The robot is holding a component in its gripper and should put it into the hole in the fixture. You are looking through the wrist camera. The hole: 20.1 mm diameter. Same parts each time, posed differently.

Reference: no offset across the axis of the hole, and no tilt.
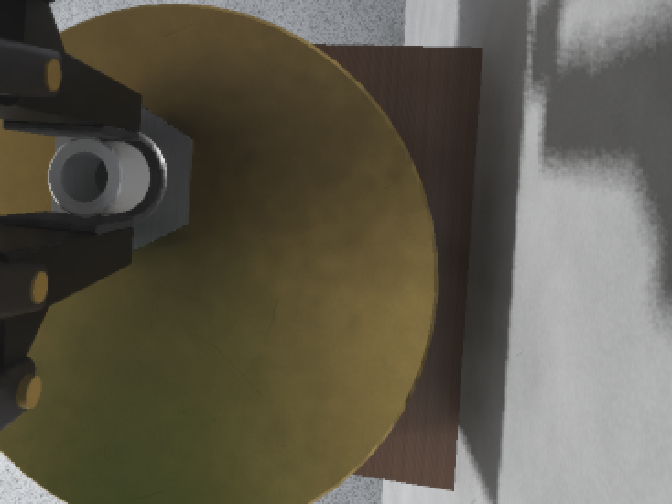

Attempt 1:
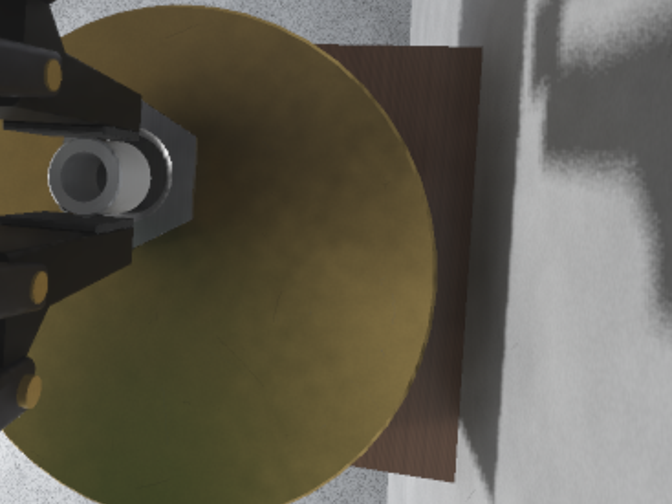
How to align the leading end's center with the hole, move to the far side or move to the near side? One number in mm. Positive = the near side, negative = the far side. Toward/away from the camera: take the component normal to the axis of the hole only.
-0.2
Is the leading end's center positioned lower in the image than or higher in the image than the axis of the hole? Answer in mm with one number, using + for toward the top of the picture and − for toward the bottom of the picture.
-0.9
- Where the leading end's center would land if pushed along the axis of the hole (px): (126, 177)
